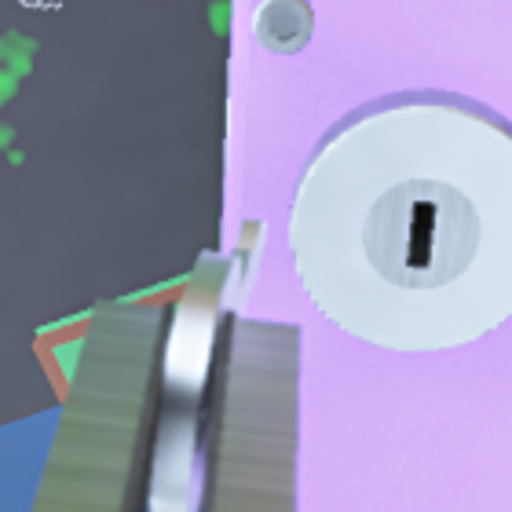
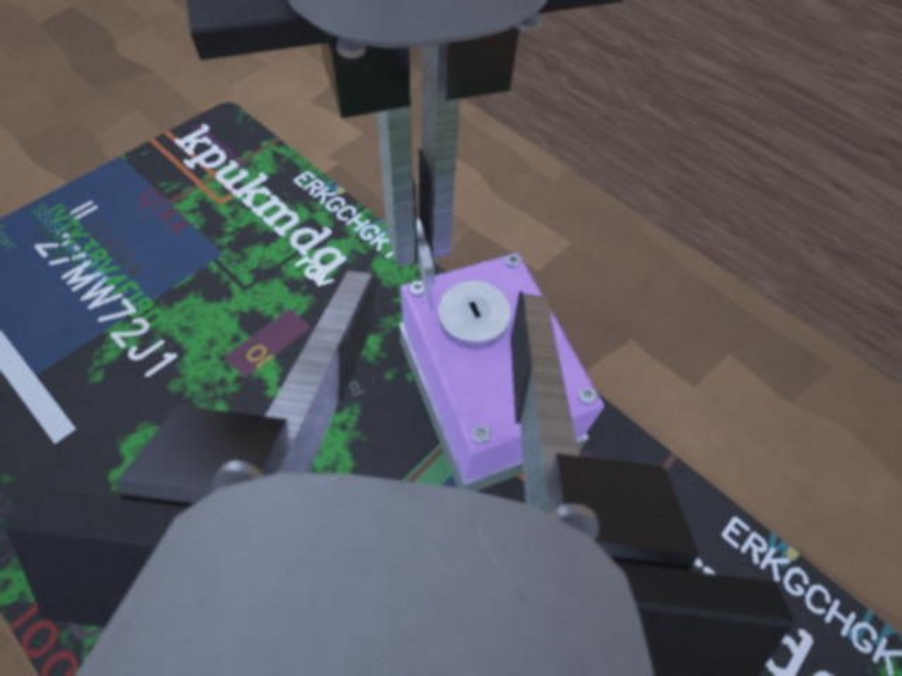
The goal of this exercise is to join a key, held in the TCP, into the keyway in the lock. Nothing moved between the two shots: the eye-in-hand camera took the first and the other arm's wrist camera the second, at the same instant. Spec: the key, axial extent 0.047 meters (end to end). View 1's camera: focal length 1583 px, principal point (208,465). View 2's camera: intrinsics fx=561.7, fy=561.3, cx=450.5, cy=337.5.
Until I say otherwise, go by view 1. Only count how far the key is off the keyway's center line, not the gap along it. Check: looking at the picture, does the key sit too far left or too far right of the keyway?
Too far left
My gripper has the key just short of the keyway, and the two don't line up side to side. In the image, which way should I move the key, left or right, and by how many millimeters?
Right, 18.1 mm
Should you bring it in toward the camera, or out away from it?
Out away from it
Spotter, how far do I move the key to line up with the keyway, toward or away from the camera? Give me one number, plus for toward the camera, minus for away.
-4.7 mm
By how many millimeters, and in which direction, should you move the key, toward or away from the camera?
4.7 mm away from the camera
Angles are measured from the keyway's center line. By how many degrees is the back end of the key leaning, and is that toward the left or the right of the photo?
6°, toward the left.
